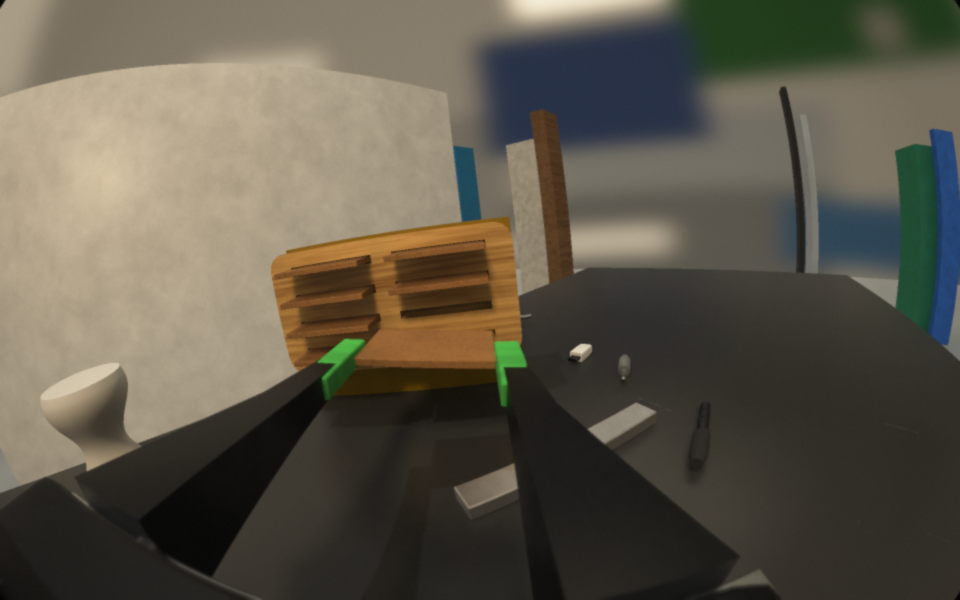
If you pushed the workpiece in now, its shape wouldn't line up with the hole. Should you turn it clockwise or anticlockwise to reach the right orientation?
Turn it anticlockwise.
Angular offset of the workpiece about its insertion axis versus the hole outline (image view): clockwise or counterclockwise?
clockwise
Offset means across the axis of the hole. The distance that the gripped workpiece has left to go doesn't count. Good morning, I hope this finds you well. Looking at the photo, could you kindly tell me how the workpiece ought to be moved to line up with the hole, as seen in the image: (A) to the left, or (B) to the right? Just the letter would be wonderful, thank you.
B
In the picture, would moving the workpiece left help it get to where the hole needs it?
No
